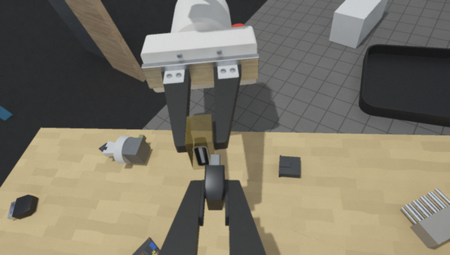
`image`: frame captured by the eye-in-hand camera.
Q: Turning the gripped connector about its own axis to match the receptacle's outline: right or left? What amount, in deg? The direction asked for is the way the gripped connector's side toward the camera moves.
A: 4° left

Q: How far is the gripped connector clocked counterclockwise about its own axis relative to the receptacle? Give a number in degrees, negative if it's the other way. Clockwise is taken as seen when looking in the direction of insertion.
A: -4

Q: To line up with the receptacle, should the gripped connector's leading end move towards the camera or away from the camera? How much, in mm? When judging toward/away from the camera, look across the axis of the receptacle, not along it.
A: 2 mm away

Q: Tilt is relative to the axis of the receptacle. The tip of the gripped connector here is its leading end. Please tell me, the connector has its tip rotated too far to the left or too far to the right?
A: Too far to the right.

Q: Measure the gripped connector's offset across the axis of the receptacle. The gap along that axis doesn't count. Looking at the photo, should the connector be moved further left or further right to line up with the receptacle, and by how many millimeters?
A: Further left, 9 mm

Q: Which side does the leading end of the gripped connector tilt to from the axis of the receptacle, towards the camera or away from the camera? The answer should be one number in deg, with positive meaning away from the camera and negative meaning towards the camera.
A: -4

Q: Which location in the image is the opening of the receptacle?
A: (202, 156)

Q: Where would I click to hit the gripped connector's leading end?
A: (215, 162)

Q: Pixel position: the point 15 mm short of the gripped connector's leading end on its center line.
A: (215, 183)

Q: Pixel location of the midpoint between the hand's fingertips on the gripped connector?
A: (215, 184)

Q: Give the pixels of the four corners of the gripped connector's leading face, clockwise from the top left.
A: (209, 153), (220, 153), (221, 169), (211, 169)

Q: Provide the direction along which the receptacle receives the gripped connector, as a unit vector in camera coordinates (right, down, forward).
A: [-0.06, -0.76, 0.65]

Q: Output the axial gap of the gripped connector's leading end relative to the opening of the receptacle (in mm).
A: 5
